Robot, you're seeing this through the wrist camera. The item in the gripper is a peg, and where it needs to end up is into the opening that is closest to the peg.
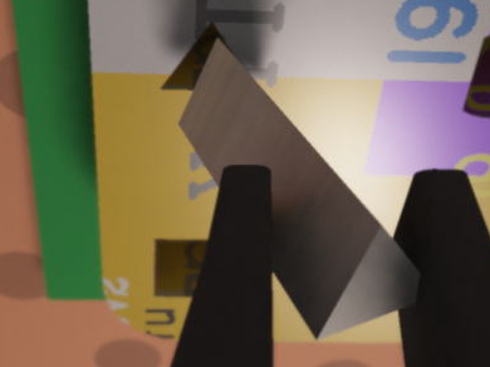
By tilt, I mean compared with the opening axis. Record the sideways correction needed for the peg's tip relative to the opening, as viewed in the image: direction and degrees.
Right, 19.9°
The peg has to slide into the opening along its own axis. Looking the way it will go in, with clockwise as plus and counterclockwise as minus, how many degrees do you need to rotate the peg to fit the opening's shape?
+5.5°
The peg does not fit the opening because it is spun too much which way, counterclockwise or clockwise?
counterclockwise
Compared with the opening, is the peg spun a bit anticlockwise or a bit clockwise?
anticlockwise
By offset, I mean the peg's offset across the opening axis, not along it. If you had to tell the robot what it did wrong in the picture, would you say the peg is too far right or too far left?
I'd say it's too far right.
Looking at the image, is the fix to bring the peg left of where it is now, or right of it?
The fix is to bring it left.
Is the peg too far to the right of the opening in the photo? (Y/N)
Y
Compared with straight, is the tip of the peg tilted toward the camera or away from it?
The tip is tilted 8.2° away from the camera.
